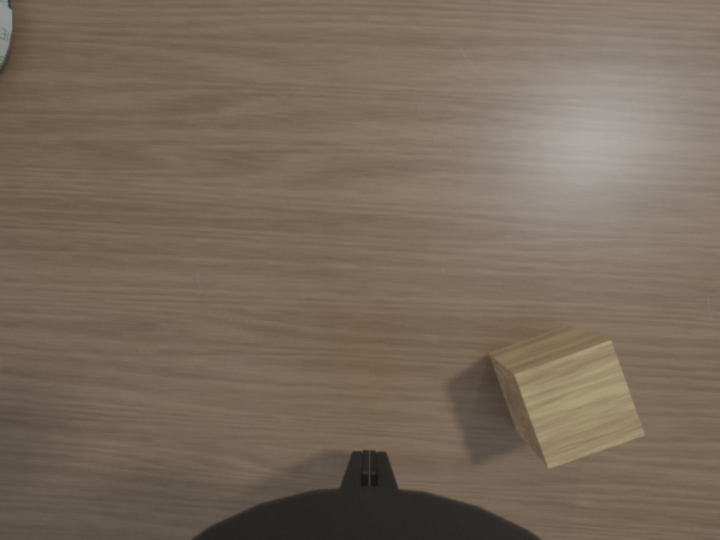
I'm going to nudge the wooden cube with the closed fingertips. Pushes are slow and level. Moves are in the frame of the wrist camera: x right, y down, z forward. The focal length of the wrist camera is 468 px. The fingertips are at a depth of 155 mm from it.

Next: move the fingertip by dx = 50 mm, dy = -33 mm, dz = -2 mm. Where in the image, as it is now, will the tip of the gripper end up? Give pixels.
[520, 373]

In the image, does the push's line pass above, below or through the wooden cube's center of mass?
Above it

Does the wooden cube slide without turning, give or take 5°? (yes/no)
no
